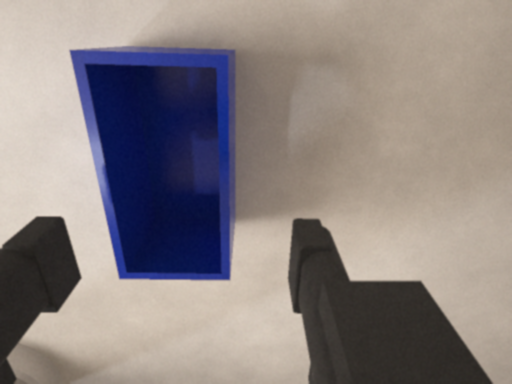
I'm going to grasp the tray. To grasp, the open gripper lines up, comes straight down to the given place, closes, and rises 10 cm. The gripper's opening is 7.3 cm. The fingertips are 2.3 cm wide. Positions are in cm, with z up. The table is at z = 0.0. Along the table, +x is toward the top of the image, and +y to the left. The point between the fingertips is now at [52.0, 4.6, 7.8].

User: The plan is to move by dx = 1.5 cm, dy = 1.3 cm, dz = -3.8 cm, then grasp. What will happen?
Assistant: It's held firmly, and lifts cleanly.

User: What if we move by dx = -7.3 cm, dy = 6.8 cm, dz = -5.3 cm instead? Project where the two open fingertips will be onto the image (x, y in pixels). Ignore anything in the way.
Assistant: [36, 296] and [160, 296]

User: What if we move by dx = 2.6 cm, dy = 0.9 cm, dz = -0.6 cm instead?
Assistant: [32, 169] and [262, 172]
